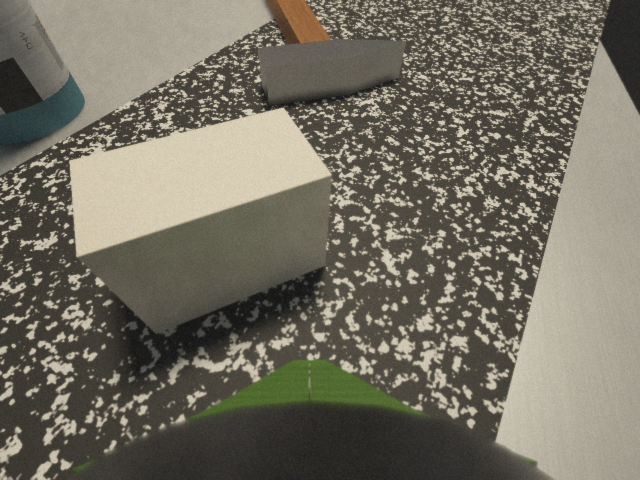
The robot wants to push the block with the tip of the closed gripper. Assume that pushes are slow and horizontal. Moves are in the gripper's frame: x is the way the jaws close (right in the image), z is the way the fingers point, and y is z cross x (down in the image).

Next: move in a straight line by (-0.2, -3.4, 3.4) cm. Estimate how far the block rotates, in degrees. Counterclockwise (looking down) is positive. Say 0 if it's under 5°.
19

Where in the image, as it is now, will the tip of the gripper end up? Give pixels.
(303, 232)

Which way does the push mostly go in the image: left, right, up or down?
up

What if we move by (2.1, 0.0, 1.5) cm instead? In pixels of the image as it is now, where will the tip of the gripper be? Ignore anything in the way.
(375, 346)
